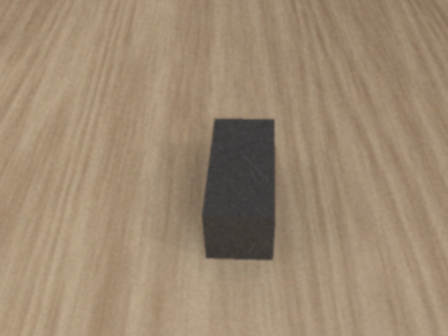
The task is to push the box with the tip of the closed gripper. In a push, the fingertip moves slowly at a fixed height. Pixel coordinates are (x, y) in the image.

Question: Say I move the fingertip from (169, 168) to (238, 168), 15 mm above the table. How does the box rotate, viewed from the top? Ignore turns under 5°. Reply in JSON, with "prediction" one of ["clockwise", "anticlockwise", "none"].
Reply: {"prediction": "clockwise"}
